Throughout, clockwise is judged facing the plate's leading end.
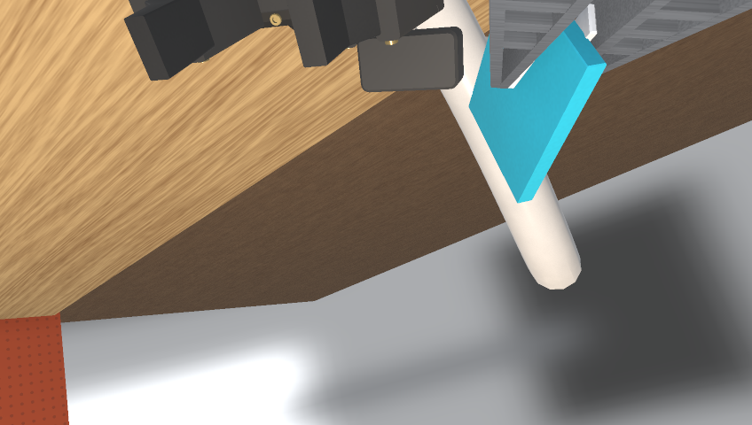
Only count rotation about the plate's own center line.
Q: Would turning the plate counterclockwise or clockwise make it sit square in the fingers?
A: Counterclockwise
